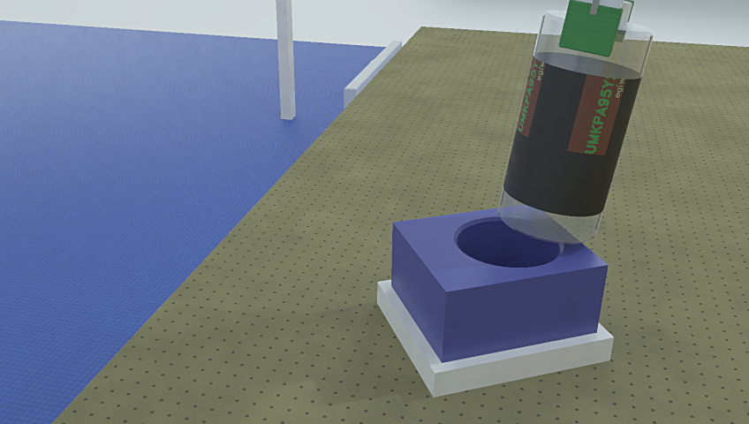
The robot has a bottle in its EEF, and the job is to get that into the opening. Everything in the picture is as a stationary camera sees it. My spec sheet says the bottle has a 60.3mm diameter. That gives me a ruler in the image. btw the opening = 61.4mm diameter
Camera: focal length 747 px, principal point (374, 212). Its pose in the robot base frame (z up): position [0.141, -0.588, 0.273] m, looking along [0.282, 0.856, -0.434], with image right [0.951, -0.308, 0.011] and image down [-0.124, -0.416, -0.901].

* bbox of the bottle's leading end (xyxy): [500, 205, 592, 244]
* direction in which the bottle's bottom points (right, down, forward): [-0.15, 0.91, 0.38]
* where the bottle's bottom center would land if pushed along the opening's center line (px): (544, 233)
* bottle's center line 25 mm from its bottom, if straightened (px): (550, 186)

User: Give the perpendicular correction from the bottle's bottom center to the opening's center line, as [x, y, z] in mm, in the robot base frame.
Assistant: [-26.1, -2.2, 0.0]
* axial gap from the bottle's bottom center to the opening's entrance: 6.6 mm

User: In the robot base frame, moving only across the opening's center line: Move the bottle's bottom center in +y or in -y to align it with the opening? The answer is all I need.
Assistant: -y

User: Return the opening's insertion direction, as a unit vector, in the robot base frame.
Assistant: [0.00, 0.00, -1.00]
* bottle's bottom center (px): (545, 223)
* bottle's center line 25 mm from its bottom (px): (555, 185)

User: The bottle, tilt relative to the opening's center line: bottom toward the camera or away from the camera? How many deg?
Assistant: toward, 5 degrees

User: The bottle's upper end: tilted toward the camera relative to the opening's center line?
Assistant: no
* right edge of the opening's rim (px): (560, 246)
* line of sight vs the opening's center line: 63 degrees
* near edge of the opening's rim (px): (504, 265)

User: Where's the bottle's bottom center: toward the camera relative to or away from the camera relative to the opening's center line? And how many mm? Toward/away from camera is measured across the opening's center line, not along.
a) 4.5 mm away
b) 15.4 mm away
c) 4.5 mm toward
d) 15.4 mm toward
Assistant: b

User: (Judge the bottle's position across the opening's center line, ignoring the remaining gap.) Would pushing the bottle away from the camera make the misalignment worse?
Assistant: Yes

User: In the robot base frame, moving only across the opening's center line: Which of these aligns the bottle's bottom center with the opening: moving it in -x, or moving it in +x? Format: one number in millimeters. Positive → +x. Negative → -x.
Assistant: -26.1
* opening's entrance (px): (508, 240)

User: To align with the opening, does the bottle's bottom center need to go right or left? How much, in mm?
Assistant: left, 21.1 mm

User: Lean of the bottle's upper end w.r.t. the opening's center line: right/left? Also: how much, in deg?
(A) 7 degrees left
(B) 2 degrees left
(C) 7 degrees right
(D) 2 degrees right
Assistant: C

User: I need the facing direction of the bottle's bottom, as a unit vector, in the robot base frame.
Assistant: [-0.14, -0.01, -0.99]
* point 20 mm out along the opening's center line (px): (511, 210)
